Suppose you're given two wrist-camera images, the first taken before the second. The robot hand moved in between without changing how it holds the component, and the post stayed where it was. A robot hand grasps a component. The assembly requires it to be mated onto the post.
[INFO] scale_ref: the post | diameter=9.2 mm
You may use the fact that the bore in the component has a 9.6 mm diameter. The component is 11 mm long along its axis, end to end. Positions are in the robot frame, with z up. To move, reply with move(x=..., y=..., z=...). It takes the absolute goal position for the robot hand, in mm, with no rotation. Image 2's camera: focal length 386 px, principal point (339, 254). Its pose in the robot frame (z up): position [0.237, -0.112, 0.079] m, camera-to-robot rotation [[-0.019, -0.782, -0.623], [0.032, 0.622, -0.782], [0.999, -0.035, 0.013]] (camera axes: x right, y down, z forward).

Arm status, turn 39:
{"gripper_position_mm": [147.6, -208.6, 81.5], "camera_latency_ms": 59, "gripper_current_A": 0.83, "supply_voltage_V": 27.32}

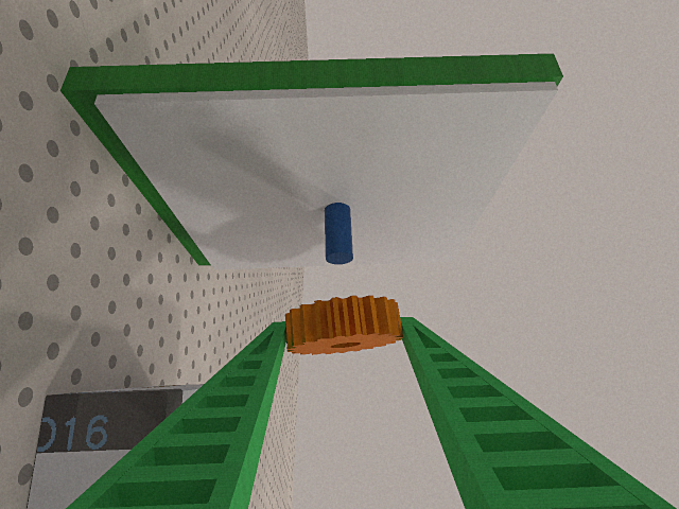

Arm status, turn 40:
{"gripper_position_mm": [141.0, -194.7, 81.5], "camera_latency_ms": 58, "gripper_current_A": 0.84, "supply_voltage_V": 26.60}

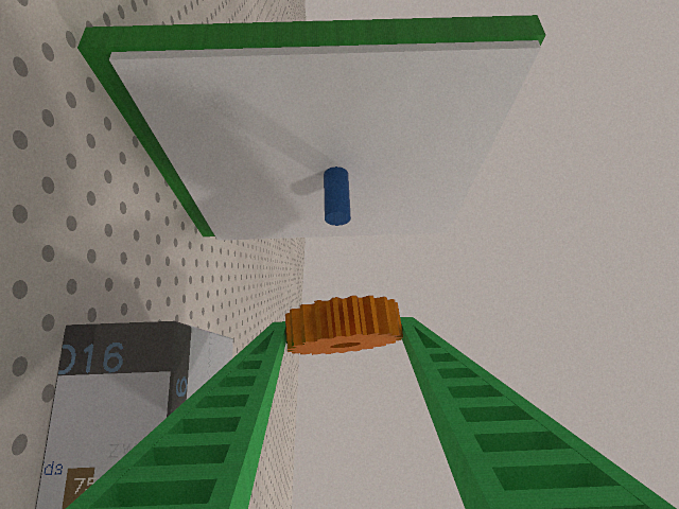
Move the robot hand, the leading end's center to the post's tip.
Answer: move(x=157.5, y=-223.0, z=81.5)
